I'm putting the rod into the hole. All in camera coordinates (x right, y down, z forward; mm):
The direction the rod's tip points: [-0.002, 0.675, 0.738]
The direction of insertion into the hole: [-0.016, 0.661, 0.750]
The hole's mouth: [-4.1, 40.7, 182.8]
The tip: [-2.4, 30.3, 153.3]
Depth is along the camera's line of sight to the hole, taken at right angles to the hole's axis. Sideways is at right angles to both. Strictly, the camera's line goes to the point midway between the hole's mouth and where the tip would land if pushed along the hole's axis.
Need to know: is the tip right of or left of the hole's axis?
right
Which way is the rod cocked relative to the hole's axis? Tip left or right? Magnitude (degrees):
1 degree right
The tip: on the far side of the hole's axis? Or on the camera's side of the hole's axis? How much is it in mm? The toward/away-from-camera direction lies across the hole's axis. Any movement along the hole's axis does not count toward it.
11.8 mm to the camera's side
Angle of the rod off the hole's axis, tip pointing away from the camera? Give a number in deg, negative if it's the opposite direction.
-1
